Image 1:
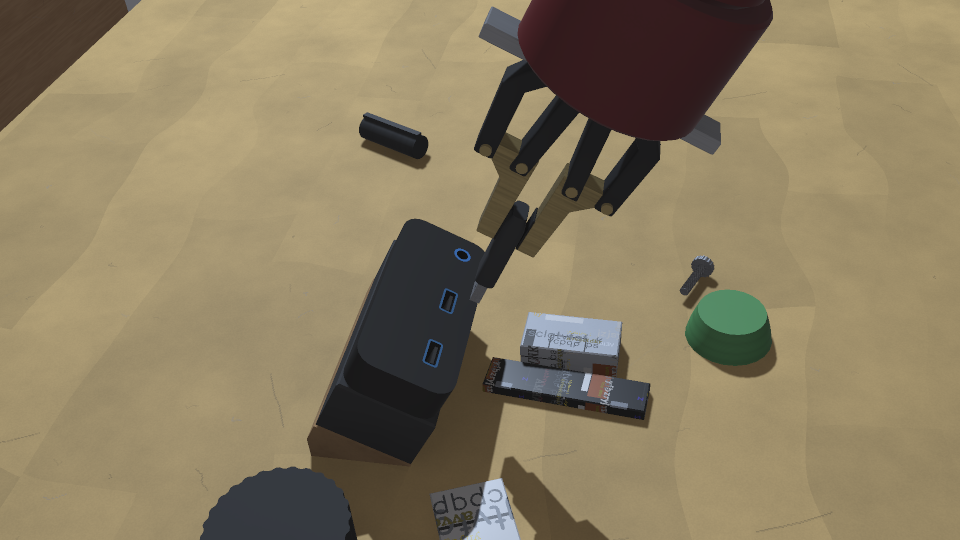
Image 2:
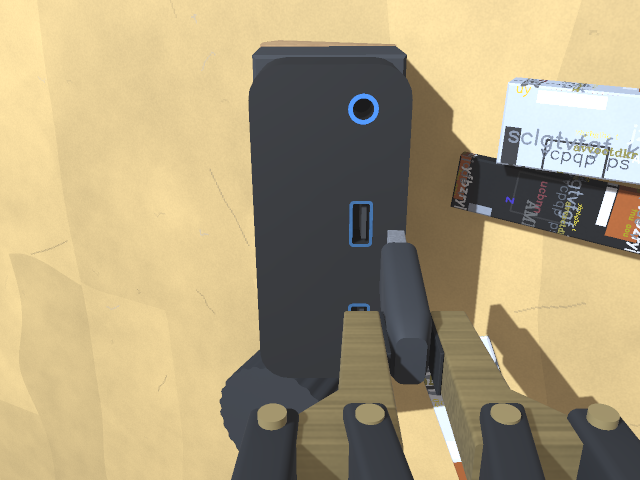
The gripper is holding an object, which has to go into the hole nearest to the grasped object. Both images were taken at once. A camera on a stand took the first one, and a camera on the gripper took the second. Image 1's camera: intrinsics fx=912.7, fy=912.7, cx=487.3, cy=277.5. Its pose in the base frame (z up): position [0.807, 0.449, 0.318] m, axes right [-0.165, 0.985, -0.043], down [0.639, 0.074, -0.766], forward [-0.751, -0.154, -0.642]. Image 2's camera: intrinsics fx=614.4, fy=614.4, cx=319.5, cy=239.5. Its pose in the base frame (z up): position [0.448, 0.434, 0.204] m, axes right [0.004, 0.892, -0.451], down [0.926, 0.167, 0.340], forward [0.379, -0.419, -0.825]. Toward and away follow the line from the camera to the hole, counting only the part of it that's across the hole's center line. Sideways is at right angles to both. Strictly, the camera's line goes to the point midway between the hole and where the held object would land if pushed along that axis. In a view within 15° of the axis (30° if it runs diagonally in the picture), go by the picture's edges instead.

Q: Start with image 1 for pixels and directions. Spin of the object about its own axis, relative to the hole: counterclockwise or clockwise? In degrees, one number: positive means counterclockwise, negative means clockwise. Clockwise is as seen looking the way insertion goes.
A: 0
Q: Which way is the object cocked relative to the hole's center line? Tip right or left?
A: Right
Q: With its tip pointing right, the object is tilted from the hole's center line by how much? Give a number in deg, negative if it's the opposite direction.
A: 3
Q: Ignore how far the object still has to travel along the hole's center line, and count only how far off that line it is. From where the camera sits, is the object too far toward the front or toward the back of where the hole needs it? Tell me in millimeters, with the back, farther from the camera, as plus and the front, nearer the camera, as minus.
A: -0.8 mm
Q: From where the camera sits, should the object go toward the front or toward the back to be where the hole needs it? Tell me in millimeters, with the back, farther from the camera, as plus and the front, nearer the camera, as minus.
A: +0.8 mm
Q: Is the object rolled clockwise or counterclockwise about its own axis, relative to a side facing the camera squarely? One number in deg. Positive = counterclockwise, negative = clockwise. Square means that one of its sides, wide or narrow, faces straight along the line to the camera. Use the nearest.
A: 9
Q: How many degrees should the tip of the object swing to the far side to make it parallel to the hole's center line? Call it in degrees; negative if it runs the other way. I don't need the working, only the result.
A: -2
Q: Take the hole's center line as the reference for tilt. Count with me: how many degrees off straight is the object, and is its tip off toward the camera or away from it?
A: 2 degrees, away from the camera.
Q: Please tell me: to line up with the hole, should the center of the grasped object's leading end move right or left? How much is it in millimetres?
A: 8.7 mm left
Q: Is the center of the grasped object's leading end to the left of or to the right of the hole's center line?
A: Right
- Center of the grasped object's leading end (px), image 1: (476, 292)
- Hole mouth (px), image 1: (448, 301)
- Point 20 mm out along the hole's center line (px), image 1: (466, 271)
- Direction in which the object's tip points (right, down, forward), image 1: [-0.35, 0.65, 0.67]
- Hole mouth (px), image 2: (360, 224)
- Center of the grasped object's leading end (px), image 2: (394, 250)
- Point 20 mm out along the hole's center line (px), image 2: (365, 251)
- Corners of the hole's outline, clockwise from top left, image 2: (352, 203), (369, 203), (368, 243), (352, 244)
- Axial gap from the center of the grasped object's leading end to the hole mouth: 13.6 mm
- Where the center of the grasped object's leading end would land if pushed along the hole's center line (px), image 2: (389, 231)
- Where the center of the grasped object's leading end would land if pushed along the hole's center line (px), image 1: (464, 312)
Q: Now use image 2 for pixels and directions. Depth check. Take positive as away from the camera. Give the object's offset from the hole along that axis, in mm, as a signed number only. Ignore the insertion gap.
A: +4.3
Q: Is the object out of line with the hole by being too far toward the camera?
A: No
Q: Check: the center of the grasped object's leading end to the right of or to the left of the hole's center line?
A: Right
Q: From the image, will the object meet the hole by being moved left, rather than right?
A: Yes
